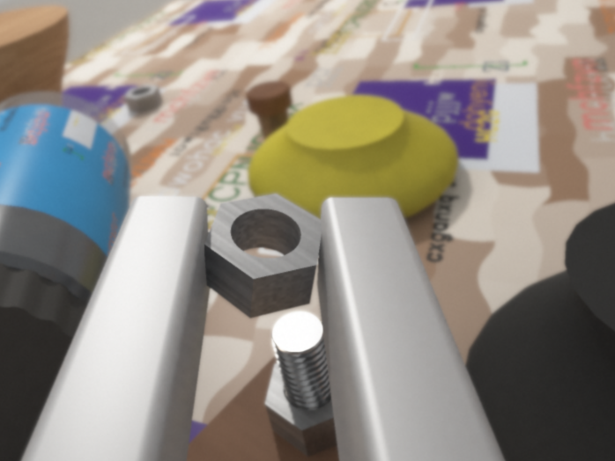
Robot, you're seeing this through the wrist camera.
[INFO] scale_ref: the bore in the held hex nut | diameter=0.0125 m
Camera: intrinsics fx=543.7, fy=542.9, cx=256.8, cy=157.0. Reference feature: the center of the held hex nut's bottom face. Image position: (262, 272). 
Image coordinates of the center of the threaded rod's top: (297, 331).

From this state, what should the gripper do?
Swing the held hex nut's back end 13° to the left and 8° away from the viewer, pivoting on its leading end. Move the held hex nut 4 mm to the right and 6 mm away from the viewer. Then push it straight on.
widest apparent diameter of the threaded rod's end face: 53 px
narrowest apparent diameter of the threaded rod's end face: 40 px
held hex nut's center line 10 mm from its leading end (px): (265, 232)
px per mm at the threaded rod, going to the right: 4.6
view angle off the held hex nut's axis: 43°
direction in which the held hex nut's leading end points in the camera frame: [-0.06, 0.81, 0.58]
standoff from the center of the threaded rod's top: 24 mm
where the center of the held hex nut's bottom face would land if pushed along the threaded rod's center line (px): (282, 358)
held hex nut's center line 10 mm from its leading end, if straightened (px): (251, 229)
